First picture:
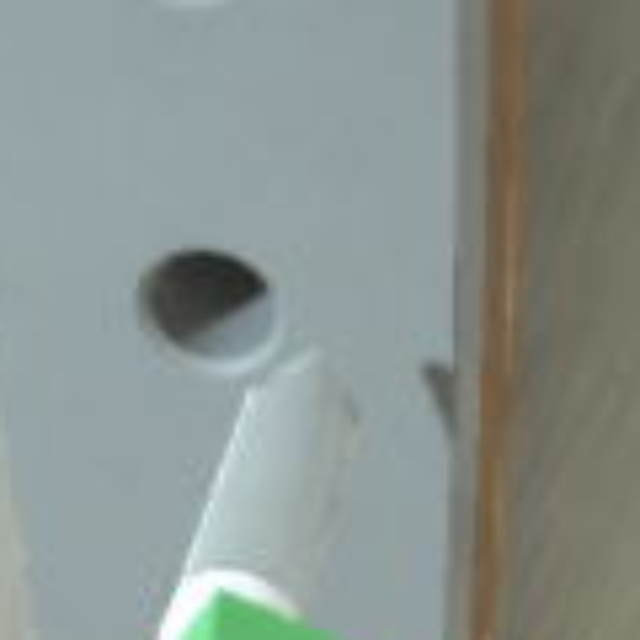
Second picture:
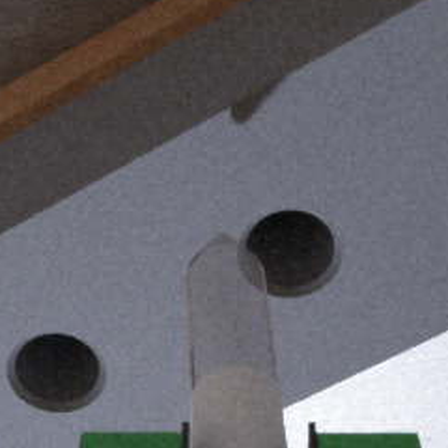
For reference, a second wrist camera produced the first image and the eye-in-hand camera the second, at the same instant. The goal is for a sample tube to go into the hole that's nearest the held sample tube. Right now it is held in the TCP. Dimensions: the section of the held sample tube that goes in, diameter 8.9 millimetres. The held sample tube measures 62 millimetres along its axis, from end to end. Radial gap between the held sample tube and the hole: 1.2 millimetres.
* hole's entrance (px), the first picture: (210, 313)
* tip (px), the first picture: (320, 359)
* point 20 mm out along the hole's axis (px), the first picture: (157, 451)
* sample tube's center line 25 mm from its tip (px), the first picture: (253, 568)
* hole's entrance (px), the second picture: (290, 253)
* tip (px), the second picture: (221, 241)
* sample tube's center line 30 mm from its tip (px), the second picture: (235, 399)
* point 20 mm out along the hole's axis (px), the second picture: (298, 345)
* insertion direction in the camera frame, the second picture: [0.00, -0.57, 0.82]
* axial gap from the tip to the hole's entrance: 10.5 mm
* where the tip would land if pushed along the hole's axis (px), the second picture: (220, 196)
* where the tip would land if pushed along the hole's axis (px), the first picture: (340, 290)
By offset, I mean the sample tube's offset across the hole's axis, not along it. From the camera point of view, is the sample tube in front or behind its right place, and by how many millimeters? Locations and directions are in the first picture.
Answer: In front, 6.5 mm
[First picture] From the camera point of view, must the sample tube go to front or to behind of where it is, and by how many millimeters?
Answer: To behind, 6.5 mm
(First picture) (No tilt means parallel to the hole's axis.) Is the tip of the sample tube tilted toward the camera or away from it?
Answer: toward
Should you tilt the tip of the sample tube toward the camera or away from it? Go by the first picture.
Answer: away
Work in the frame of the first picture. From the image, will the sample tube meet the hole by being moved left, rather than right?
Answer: Yes
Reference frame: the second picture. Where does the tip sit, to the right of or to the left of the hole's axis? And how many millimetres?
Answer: left, 8.1 mm
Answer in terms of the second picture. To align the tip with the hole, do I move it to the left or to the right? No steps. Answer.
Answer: right
